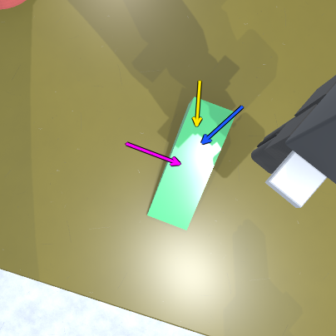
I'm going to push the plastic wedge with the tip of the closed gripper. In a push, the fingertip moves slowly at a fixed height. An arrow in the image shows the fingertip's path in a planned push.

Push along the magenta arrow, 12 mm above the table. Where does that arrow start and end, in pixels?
From [127, 143] to [178, 163]

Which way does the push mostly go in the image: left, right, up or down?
right

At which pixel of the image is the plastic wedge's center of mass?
[194, 150]

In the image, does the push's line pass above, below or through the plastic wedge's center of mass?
Below it

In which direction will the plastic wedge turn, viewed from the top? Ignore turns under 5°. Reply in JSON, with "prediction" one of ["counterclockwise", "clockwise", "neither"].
{"prediction": "counterclockwise"}
